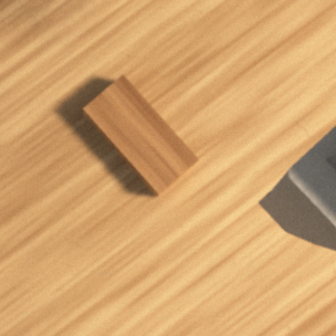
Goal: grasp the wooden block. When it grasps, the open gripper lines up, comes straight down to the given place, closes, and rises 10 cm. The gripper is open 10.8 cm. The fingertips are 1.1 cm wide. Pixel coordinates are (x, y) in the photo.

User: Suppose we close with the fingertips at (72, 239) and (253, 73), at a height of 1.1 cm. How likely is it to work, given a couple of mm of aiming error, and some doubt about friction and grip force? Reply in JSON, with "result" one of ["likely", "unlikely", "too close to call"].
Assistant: {"result": "too close to call"}
